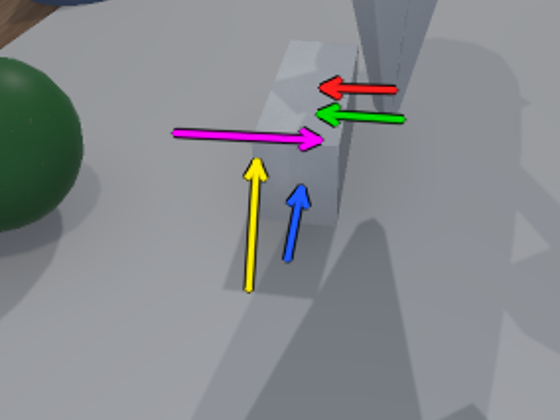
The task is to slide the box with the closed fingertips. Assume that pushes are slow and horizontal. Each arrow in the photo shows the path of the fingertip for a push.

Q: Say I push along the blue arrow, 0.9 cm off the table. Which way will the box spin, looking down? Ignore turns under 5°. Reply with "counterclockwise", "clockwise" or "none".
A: none
